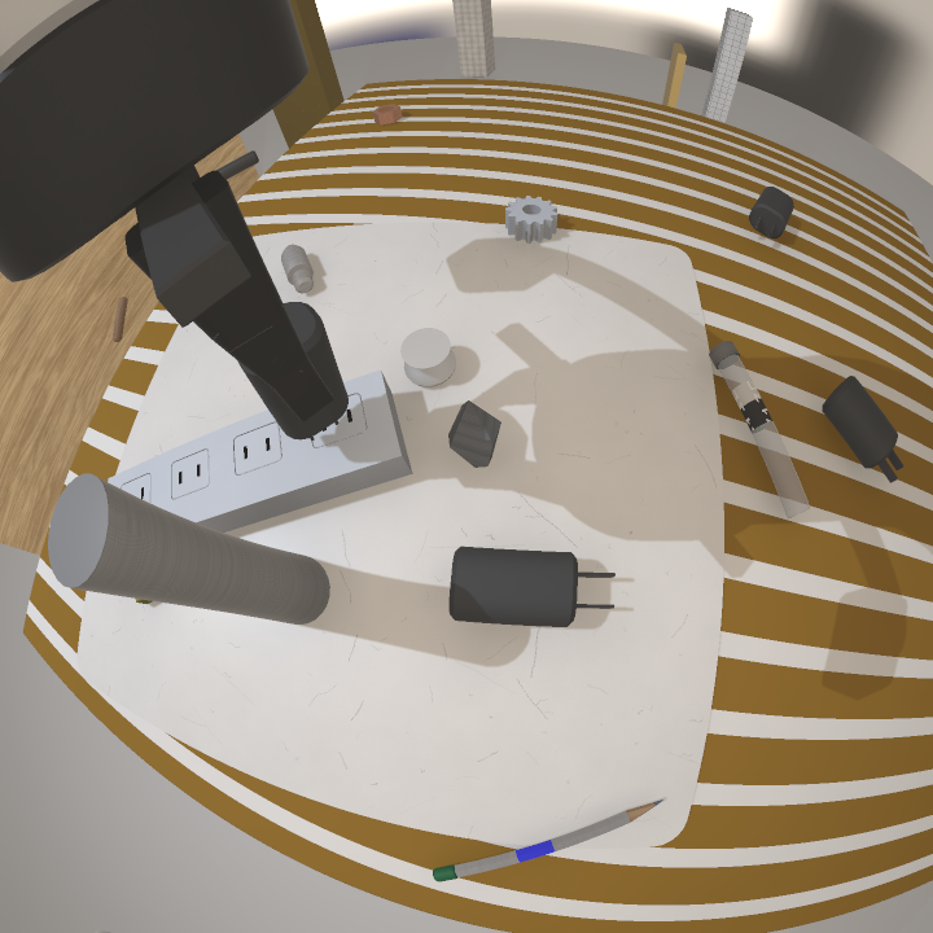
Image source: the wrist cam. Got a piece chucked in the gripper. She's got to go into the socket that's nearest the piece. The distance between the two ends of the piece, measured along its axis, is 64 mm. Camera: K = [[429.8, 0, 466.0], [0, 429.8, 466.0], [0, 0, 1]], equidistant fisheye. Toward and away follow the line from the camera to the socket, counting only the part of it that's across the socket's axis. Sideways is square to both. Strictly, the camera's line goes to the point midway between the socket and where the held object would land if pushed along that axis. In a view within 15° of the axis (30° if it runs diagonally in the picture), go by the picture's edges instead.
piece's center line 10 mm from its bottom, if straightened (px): [313, 417]

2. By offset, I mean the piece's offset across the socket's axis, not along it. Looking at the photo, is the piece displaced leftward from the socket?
Yes

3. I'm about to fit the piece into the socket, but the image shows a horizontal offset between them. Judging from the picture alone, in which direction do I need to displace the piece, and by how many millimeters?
Right, 7.1 mm.

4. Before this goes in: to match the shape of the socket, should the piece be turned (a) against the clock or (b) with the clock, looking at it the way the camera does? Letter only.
b

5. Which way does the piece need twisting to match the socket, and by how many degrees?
Clockwise, 22°

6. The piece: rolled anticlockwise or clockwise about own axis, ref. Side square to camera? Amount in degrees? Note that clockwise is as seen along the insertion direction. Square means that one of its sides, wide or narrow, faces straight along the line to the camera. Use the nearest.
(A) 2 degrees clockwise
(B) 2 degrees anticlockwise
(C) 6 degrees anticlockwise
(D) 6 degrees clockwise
C

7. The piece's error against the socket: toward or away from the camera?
Toward

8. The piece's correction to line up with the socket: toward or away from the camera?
Away
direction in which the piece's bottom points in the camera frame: [-0.05, 0.39, 0.92]
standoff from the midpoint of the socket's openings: 5.3 mm
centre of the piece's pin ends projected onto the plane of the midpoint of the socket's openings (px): [326, 432]
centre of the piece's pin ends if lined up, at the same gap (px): [332, 414]
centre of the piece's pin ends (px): [322, 427]
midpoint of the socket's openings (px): [336, 420]
